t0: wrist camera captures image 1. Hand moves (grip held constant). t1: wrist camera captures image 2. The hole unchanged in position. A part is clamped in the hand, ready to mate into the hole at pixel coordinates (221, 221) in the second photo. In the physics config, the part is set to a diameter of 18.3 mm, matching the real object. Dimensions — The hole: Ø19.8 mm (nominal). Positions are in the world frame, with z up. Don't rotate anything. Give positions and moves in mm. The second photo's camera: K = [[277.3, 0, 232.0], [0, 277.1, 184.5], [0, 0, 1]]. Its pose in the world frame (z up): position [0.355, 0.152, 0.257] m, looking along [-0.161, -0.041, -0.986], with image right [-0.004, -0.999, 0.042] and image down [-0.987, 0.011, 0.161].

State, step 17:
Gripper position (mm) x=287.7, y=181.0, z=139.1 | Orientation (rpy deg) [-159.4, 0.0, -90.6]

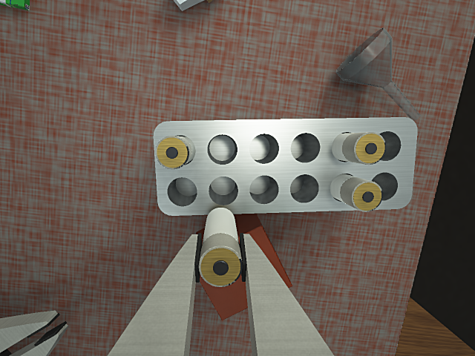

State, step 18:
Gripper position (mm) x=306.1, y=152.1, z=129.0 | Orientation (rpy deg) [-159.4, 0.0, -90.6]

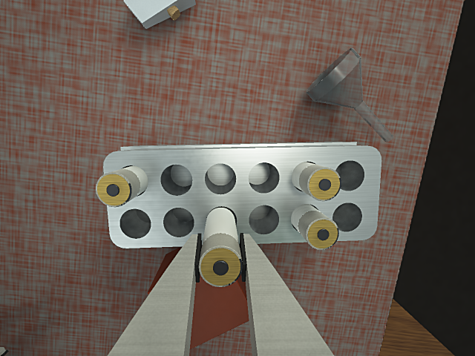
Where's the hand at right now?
x=306.1, y=152.1, z=129.0

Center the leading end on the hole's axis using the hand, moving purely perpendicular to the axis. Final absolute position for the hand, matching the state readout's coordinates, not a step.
x=306.0, y=151.5, z=129.0
